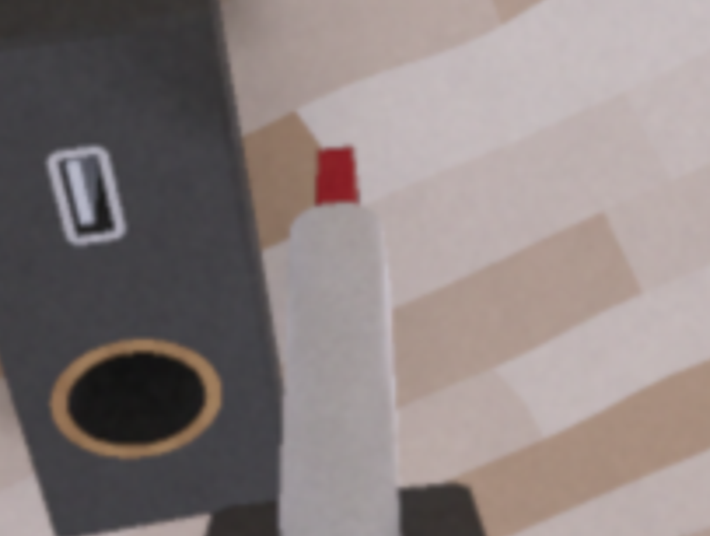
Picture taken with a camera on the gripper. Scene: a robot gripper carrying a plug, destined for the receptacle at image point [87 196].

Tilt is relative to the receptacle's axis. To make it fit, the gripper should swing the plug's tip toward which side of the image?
Left
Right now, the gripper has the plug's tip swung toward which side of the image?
Right
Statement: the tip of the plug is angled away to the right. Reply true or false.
true
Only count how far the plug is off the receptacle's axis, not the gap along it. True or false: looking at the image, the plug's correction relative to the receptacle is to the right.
False
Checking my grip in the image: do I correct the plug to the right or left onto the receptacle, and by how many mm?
Left, 29.6 mm
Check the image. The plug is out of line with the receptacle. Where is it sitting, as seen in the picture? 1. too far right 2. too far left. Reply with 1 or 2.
1
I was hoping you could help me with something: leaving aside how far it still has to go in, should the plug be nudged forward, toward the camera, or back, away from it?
back
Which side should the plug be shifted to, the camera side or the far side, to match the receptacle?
The far side, 3.8 mm.
